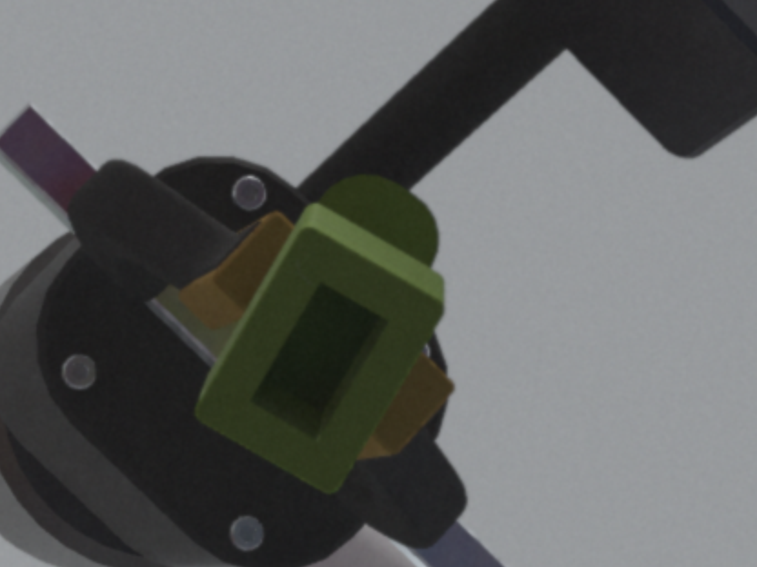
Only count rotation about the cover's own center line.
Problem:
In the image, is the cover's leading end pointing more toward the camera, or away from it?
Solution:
toward

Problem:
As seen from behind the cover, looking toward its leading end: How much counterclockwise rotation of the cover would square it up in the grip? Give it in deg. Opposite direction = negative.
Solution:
15

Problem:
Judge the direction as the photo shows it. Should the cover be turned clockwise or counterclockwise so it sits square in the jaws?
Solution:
clockwise

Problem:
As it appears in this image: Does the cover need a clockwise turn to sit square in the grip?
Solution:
yes

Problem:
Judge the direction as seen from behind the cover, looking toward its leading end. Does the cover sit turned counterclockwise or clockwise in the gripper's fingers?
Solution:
clockwise
